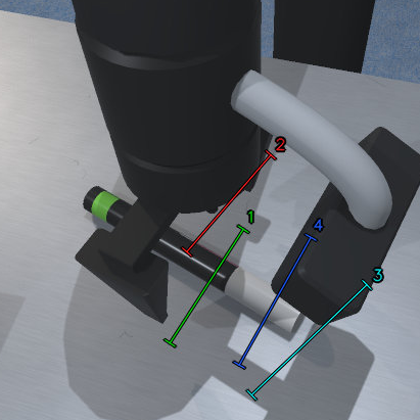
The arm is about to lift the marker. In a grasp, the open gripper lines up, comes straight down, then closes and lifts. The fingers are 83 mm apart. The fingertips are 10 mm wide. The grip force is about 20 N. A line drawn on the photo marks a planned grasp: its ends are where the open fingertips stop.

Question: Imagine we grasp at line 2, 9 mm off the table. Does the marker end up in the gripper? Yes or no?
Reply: No
